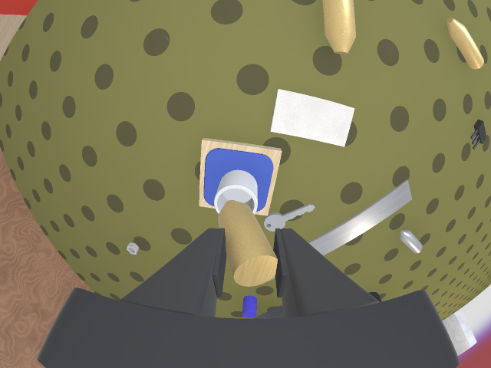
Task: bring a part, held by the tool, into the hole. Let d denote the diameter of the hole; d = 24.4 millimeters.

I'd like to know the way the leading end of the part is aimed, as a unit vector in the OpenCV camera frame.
[-0.26, -0.44, 0.86]
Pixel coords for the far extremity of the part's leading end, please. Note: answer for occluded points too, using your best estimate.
[230, 212]
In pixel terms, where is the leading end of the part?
[231, 206]
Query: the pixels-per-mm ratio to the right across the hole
1.5
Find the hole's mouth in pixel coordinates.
[235, 205]
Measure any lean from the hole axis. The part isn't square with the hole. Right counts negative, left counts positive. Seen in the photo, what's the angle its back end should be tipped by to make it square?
18°
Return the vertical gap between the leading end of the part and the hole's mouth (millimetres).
1.6 mm
